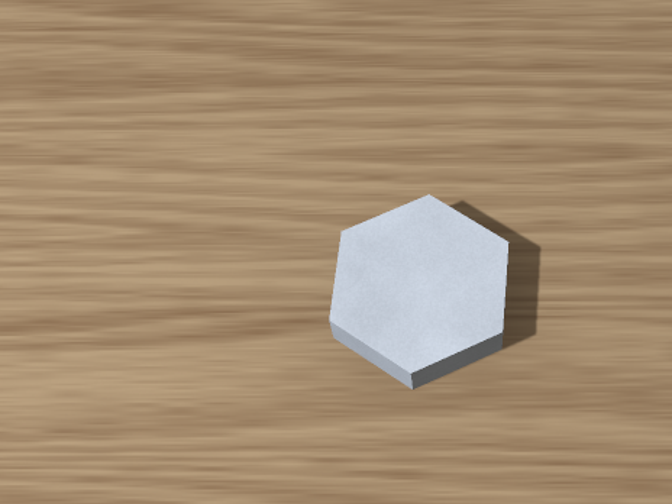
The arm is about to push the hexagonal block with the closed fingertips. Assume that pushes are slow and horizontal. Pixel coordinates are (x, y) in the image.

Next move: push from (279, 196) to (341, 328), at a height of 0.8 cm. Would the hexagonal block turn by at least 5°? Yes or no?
Yes
